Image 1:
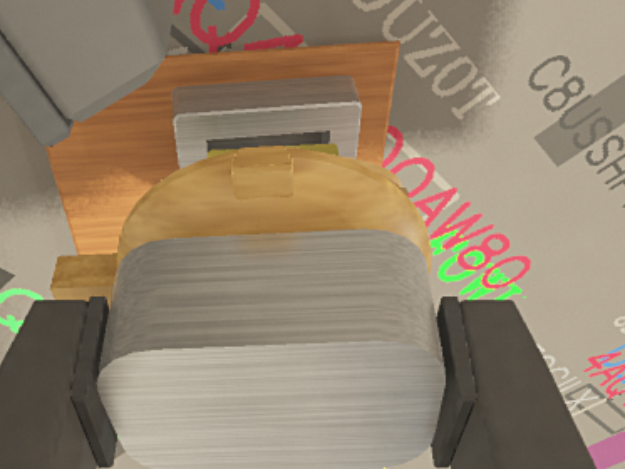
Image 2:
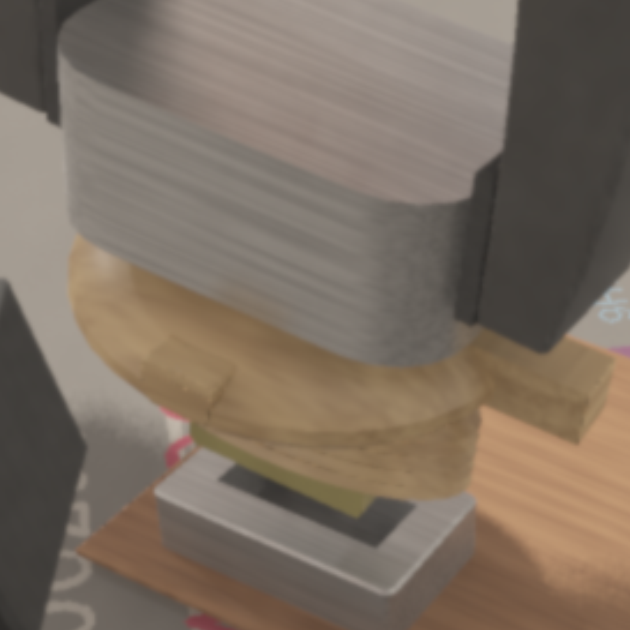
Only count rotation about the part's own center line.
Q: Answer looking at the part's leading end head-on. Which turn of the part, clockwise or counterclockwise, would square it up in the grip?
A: Counterclockwise
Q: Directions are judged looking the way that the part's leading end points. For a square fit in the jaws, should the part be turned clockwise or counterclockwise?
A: Clockwise
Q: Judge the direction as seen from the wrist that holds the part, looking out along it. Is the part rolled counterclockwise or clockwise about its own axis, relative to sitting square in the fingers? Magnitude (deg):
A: Counterclockwise, 4°
